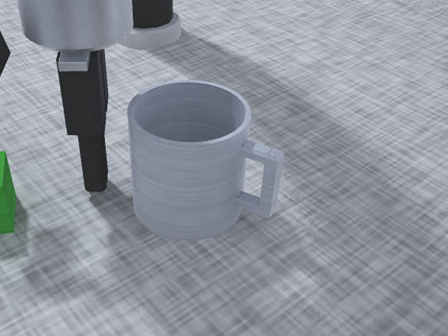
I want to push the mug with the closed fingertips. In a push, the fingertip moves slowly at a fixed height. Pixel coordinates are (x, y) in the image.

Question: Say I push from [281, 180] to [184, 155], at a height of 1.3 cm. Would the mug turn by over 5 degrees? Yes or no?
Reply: Yes
